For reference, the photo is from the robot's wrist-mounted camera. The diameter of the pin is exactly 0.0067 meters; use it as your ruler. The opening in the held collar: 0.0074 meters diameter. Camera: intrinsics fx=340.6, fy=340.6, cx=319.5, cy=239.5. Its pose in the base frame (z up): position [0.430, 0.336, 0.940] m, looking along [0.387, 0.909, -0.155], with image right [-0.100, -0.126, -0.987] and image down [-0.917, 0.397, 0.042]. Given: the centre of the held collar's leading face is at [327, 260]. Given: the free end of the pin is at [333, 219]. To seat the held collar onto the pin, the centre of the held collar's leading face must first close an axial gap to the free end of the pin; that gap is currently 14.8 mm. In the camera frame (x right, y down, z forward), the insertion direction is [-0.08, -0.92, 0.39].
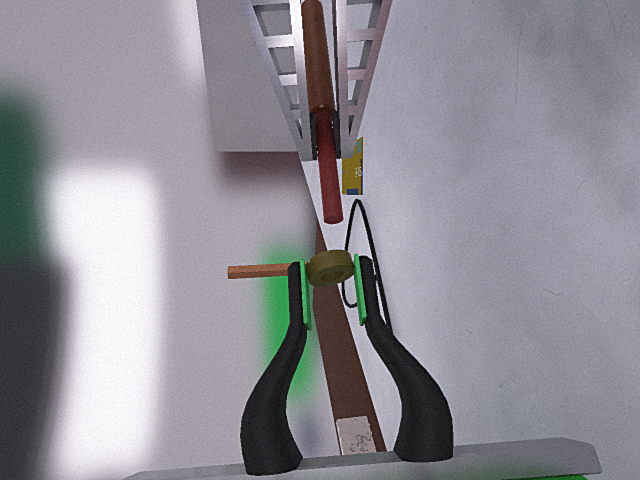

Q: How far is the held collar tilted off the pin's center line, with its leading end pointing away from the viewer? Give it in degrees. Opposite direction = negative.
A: +6
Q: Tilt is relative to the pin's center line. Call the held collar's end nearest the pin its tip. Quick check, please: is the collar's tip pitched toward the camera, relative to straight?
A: No
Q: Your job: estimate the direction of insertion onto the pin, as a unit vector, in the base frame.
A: [1.00, 0.00, -0.02]
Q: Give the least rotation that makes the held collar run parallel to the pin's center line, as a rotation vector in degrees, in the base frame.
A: [0, 8, -7]
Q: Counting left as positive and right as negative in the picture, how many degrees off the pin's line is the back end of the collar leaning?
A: -10°
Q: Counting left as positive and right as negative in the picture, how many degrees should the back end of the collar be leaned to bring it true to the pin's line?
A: 10°
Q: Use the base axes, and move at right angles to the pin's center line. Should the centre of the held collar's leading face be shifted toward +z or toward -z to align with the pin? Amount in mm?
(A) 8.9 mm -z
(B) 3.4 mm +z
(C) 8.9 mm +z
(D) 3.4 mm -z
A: D
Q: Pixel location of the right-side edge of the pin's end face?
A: [343, 218]
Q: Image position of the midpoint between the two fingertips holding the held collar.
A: [329, 263]
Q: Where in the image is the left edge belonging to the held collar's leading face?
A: [305, 266]
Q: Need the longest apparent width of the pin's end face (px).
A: 20
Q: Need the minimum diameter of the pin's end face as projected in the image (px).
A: 9
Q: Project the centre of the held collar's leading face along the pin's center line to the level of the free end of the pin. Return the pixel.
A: [324, 218]
